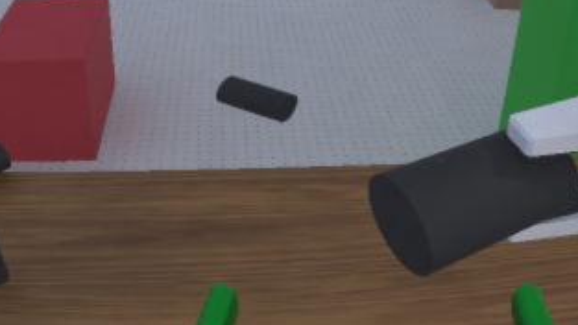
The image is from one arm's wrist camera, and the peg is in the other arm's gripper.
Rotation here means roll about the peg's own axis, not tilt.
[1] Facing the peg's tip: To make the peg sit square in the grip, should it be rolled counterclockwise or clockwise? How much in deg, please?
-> counterclockwise, 25°
